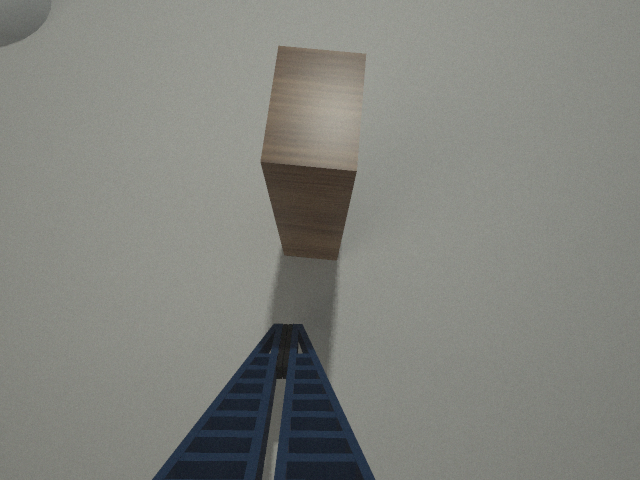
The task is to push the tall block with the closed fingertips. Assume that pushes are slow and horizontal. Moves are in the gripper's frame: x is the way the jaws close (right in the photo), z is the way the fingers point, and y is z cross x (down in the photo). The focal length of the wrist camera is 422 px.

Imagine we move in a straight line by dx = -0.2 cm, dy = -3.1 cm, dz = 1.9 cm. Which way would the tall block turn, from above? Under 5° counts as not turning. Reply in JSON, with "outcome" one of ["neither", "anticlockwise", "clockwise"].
{"outcome": "clockwise"}

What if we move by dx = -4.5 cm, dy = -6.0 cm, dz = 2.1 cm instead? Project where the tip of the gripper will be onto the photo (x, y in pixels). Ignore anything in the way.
(179, 167)
